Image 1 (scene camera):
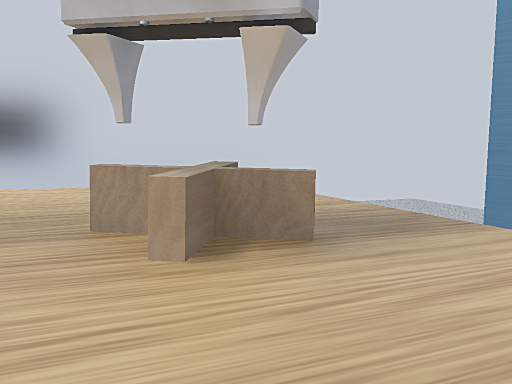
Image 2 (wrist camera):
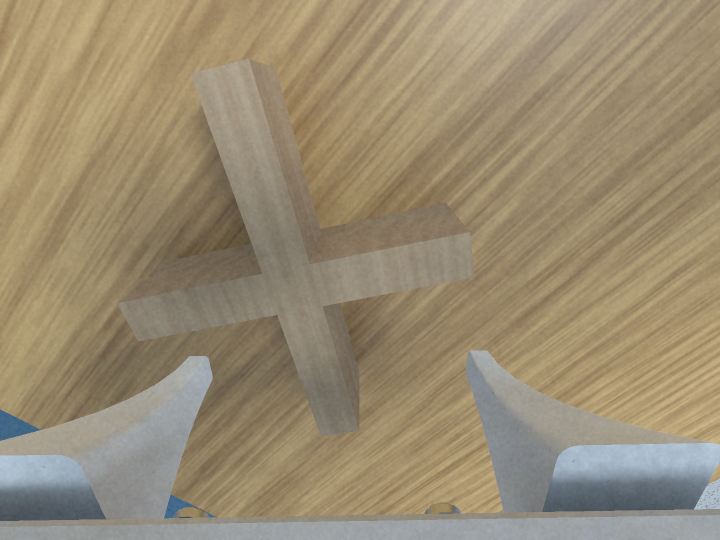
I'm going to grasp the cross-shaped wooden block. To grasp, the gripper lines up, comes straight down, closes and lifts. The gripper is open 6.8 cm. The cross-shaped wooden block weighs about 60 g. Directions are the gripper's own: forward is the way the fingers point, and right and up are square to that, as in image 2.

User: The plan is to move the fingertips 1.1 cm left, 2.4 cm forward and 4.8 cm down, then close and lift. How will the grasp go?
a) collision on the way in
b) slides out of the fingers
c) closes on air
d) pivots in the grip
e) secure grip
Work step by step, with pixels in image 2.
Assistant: Open fingertips: [228, 427] and [408, 424]
Their height above the table: 2.8 cm
Way in: clear.
The fingers overlap it by 0.4 cm from their tips.
Width at the pads: 1.4 cm
Once gripped, the pads press on it head-on.
Weight: about 60 g
Center of mass: [300, 268], 6.0 cm horizontally from the middle of where it's gripped
The pads can hold that.
Answer: e
